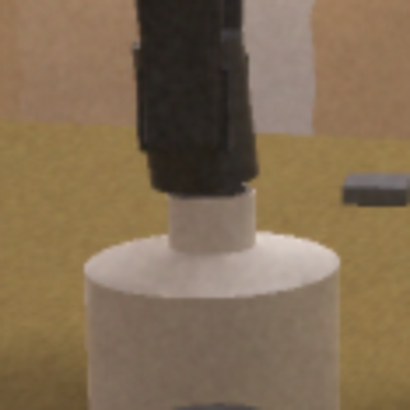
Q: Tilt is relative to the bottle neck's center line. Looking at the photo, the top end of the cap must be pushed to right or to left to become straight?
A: right

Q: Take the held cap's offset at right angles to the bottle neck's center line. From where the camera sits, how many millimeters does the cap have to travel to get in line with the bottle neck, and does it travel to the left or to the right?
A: 1.2 mm, to the right

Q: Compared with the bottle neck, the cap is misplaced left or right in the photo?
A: Left

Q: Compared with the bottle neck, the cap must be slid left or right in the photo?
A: Right

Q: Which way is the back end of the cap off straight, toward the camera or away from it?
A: Toward the camera, by 3°.

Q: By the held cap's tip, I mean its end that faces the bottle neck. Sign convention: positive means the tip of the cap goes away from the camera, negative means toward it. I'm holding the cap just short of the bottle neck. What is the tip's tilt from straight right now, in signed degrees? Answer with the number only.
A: 3
